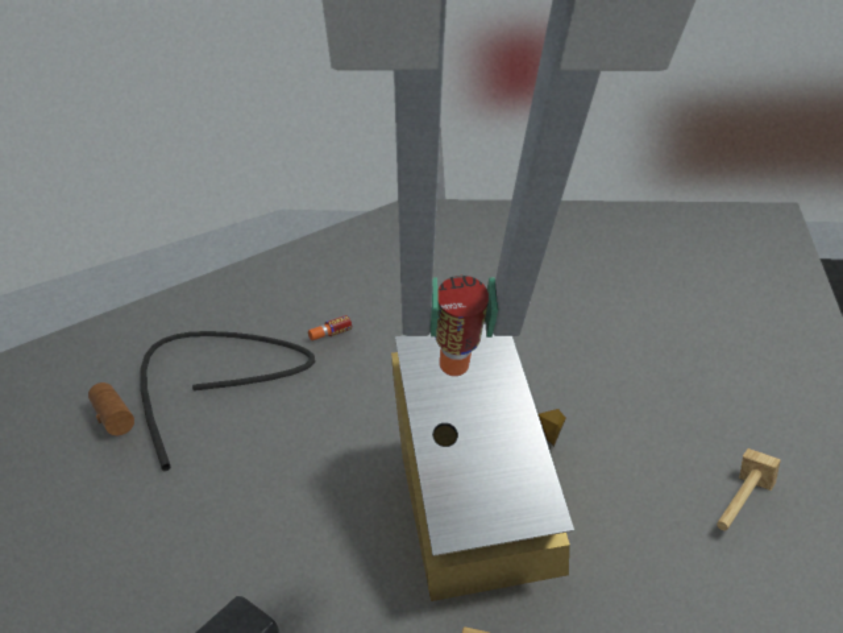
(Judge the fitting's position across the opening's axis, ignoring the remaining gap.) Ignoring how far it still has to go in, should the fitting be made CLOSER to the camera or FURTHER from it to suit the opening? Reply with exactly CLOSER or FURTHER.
CLOSER
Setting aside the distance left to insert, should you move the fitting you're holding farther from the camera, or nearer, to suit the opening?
Nearer
